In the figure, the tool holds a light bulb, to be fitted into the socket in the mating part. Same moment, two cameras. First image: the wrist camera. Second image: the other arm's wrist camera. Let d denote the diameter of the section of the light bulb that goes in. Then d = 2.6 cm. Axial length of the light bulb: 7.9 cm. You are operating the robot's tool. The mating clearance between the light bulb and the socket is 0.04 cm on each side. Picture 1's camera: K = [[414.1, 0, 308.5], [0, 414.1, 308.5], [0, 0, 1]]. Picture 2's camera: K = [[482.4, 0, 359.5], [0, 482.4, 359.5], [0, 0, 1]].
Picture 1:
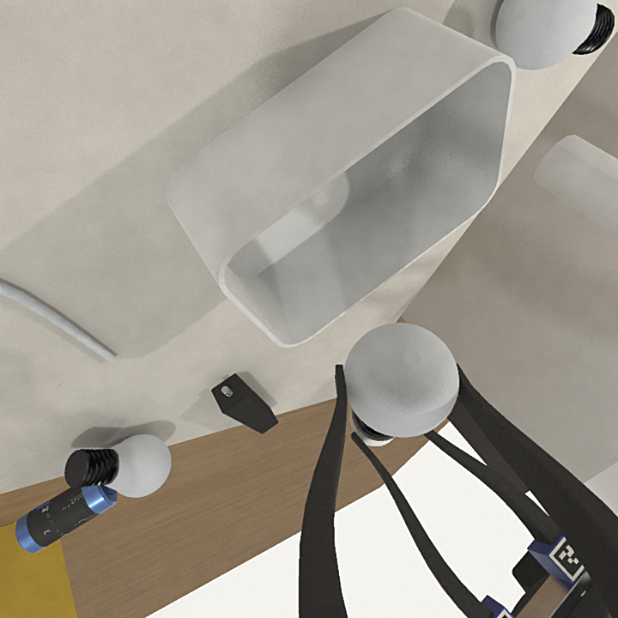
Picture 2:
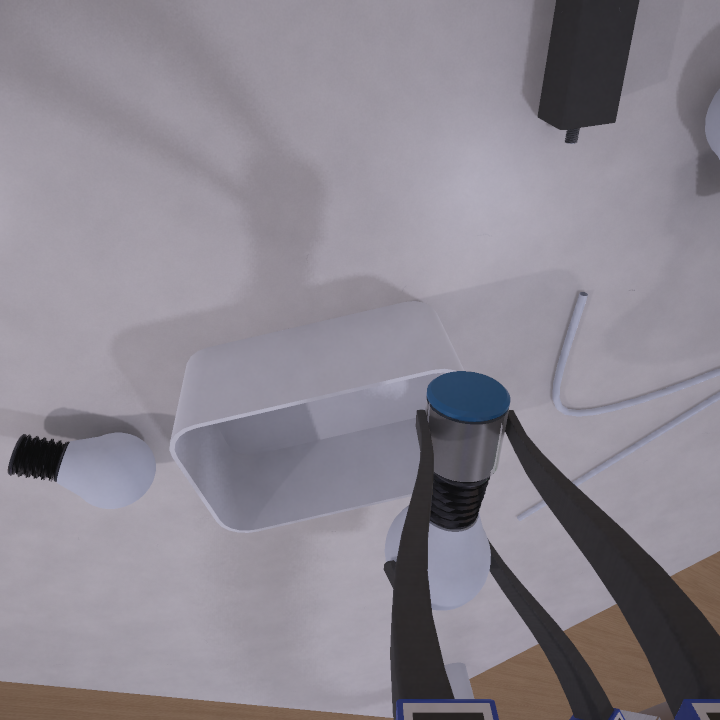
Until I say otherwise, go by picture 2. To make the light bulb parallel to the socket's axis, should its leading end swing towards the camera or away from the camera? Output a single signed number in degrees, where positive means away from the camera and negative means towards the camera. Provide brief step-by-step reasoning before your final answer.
Leading end at (459, 461)
50 mm back along its center line: (438, 543)
If it were straight, that would be at (448, 546)
The difference has a component of 0.2 px away from the camera
At about 1.78 px/mm, that's 0.2 / 1.78 = 0.1 mm
Its back end leans asin(0.1 / 50) = 0° that way
Final answer: 0
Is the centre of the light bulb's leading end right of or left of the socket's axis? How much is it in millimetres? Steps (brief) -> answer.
Leading end at (459, 461), socket at (460, 455)
Gap along the axis ≈ 2.9 mm
Pushed straight in, it lands at (460, 456)
Its miss has a component of 0.4 px right
Scale that way ≈ 2.58 px/mm
Offset = 0.4 / 2.58 = 0.2 mm
Final answer: right, 0.2 mm
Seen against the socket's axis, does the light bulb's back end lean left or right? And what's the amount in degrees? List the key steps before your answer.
Leading end at (459, 461)
50 mm back along its center line: (438, 543)
If it were straight, that would be at (448, 546)
The difference has a component of 10.1 px left
At about 2.26 px/mm, that's 10.1 / 2.26 = 4.5 mm
Its back end leans asin(4.5 / 50) = 5° that way, so its leading end points right
Final answer: left, 5°
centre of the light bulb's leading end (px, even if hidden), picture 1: (379, 412)
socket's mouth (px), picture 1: (378, 412)
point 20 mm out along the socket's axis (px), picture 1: (383, 405)
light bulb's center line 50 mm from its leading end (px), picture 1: (397, 383)
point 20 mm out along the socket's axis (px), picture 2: (455, 492)
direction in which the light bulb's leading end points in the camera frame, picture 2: [0.08, -0.85, -0.51]
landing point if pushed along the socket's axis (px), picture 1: (379, 413)
